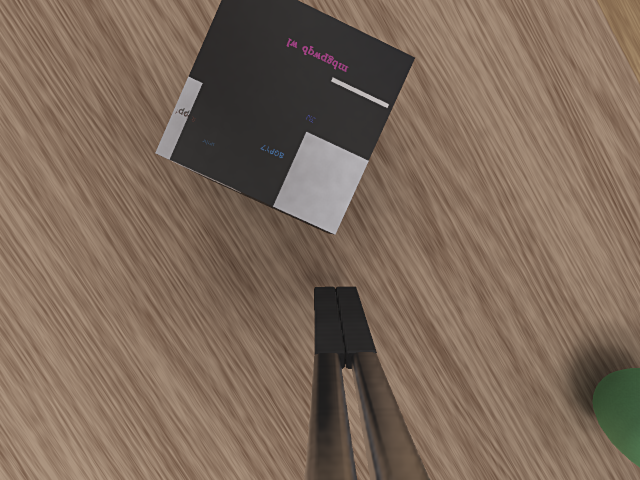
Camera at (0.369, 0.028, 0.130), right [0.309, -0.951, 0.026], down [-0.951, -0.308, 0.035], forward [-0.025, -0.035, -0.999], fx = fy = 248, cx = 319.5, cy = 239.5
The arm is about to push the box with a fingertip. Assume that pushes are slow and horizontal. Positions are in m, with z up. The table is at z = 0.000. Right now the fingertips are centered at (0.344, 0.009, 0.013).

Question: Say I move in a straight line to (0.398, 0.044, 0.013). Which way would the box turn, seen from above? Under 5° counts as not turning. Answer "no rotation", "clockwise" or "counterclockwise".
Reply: counterclockwise
